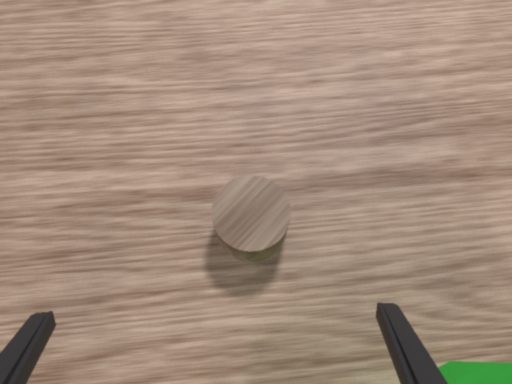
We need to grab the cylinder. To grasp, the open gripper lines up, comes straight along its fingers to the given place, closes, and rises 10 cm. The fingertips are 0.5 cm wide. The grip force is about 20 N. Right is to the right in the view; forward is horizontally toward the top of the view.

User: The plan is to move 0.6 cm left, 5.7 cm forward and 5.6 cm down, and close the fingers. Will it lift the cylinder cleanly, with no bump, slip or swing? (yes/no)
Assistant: no

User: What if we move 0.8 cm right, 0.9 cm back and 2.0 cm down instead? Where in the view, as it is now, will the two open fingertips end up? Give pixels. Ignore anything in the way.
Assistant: (100, 352) and (387, 344)
